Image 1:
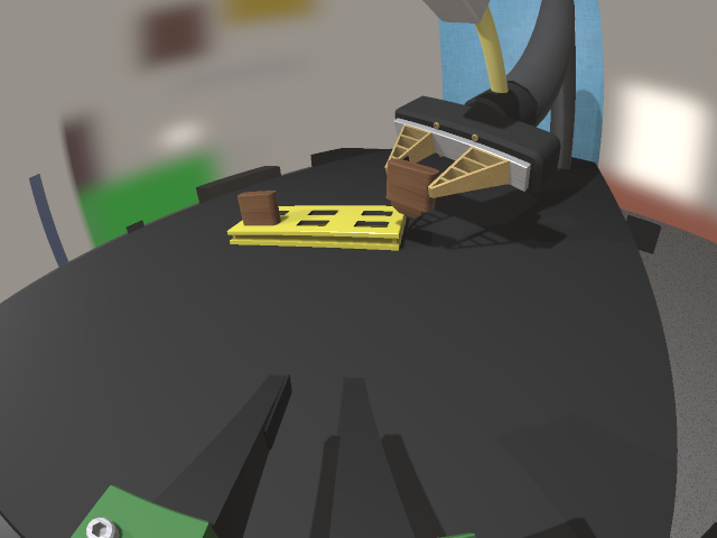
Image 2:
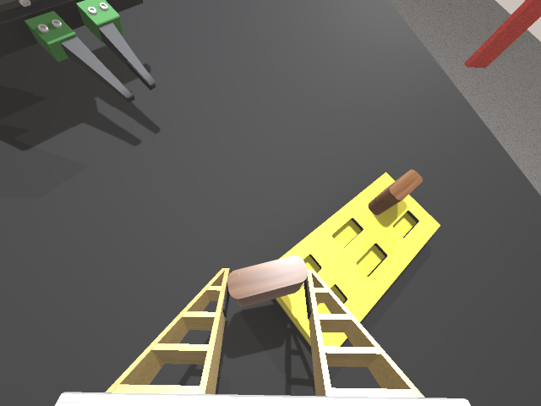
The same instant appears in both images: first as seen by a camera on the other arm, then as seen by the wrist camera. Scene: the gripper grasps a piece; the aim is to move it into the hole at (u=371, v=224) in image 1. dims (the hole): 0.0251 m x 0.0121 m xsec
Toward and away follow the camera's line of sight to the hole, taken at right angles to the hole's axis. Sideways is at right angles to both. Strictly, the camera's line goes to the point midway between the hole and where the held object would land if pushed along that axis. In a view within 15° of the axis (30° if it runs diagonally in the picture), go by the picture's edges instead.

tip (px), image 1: (408, 213)
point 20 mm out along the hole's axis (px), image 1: (370, 198)
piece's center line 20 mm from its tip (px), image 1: (411, 187)
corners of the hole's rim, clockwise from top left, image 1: (357, 220), (389, 221), (387, 227), (353, 226)
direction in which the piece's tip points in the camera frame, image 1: [0.01, 0.76, 0.65]
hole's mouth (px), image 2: (303, 272)
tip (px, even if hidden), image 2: (267, 291)
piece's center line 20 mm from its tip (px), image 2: (267, 283)
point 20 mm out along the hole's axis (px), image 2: (314, 266)
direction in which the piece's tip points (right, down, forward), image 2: [-0.01, 0.51, 0.86]
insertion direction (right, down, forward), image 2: [-0.20, 0.43, 0.88]
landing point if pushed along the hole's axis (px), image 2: (264, 292)
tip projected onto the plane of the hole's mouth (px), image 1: (408, 228)

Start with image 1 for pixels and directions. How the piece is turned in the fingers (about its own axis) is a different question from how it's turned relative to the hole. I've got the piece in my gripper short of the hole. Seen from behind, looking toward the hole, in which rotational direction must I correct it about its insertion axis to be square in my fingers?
Clockwise

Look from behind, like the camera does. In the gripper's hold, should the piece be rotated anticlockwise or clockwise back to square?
It should be rotated clockwise by 15.3 degrees.

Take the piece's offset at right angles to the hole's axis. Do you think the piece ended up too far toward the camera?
Yes

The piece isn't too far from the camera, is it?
No, it isn't.

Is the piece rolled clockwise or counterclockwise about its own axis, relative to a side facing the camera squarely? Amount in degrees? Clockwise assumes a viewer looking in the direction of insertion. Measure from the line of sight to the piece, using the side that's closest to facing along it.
clockwise, 27.4°

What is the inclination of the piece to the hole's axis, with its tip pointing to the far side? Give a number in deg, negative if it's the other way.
10.8

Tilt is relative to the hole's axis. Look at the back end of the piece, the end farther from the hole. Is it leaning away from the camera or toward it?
Toward it

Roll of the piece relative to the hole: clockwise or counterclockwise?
clockwise

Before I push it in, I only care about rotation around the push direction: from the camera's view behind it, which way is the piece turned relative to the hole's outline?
Clockwise

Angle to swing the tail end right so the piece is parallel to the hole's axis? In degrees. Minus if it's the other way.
-3.9

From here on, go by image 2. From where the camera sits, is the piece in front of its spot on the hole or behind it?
in front

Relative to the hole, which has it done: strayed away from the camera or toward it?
toward
